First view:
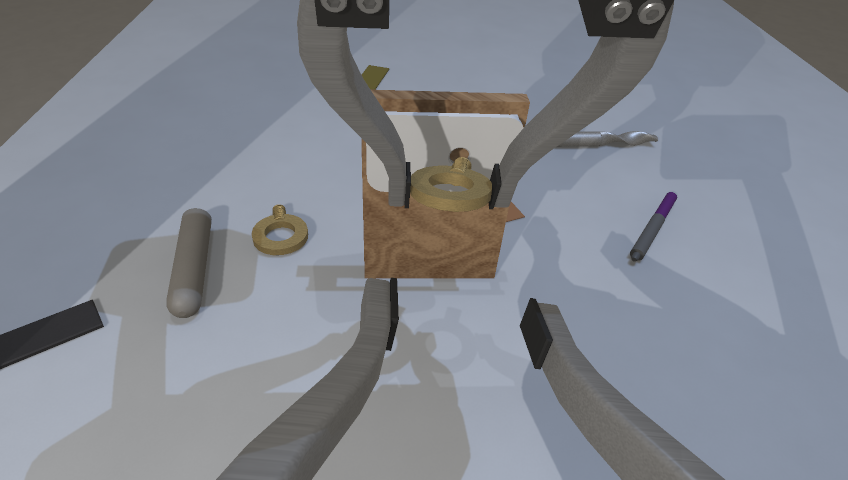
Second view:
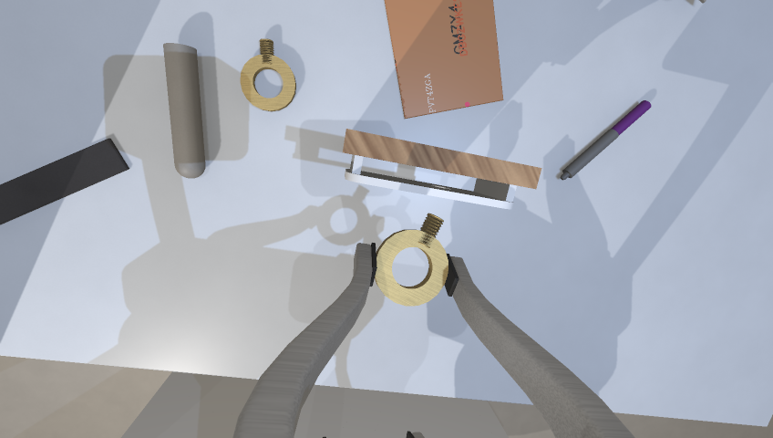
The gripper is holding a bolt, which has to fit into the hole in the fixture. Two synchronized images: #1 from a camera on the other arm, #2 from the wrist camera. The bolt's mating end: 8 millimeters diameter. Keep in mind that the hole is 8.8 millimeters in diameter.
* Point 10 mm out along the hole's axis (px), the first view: [462, 170]
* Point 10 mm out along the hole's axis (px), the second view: [434, 216]
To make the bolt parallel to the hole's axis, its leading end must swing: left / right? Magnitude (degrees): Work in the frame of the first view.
15° left
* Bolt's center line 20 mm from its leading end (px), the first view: [452, 183]
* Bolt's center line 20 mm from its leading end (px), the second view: [414, 259]
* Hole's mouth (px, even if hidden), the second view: [439, 193]
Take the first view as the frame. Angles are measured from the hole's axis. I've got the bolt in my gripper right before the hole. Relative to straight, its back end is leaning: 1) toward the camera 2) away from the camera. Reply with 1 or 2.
1
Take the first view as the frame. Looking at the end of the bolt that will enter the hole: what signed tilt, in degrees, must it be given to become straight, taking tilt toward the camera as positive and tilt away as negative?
16°
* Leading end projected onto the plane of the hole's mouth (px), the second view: [440, 194]
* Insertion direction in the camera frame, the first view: [-0.05, -0.66, 0.75]
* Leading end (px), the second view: [435, 217]
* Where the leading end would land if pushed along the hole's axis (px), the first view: [460, 152]
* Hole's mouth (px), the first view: [459, 157]
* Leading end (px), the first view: [462, 165]
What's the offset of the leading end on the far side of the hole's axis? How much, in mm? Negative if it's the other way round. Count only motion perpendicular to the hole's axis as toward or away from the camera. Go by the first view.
-2
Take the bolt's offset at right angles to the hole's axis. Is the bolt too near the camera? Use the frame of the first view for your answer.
Yes
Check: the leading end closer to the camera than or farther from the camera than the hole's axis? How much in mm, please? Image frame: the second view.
2 mm closer
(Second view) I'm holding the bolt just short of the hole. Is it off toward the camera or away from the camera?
It's off toward the camera.
